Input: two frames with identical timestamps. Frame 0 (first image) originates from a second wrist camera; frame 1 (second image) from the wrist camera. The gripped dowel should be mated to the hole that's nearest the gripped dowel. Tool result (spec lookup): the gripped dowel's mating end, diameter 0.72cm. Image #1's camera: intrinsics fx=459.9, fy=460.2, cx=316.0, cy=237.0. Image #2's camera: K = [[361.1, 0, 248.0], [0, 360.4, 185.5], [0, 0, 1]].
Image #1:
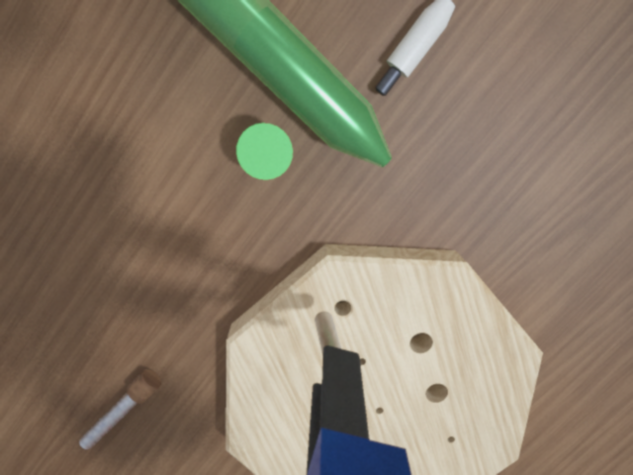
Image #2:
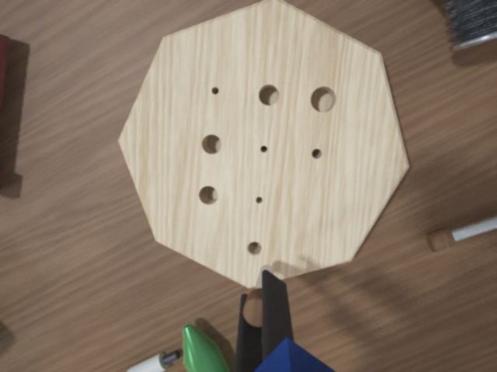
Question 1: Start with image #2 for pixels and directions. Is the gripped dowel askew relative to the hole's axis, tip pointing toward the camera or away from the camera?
Away

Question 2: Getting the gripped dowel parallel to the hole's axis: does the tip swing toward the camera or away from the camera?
Toward

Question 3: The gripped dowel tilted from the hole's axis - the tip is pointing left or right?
Right

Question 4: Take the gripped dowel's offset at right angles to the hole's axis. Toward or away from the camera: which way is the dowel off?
Away from the camera

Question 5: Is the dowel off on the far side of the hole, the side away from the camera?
Yes
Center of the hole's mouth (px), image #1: (342, 308)
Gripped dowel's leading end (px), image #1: (323, 319)
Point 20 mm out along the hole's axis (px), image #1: (347, 332)
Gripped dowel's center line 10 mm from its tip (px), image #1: (327, 333)
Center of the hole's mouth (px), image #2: (254, 248)
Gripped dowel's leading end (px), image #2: (267, 271)
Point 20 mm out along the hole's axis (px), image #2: (252, 263)
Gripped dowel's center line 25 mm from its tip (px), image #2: (263, 288)
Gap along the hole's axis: 14.9 mm
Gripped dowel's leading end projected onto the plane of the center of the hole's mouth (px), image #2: (267, 260)
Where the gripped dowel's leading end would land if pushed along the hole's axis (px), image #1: (322, 302)
